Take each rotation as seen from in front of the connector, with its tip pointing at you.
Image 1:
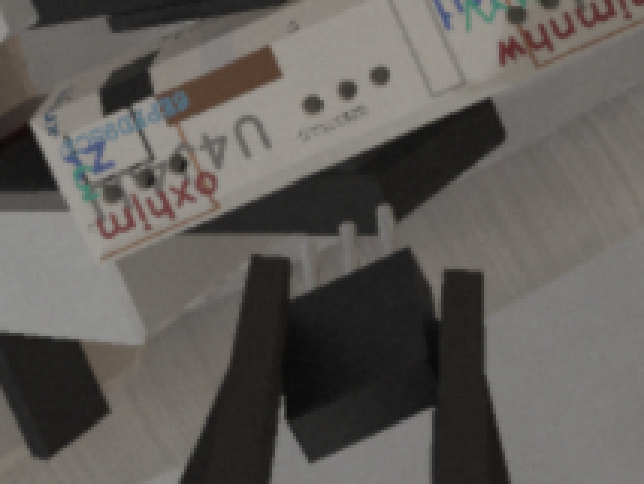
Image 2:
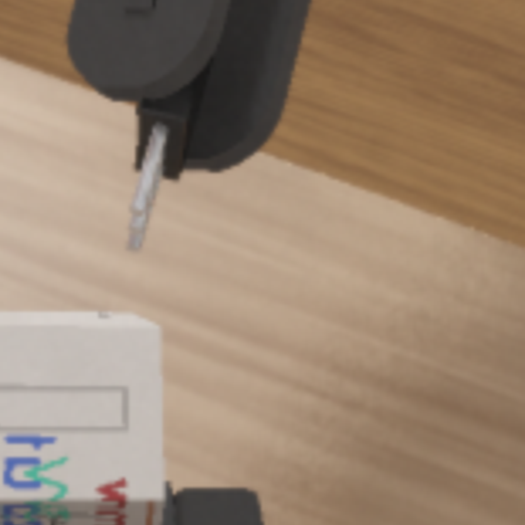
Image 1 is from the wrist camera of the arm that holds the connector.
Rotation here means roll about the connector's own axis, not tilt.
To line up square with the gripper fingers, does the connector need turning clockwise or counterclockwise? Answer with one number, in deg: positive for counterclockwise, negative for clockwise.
28.3
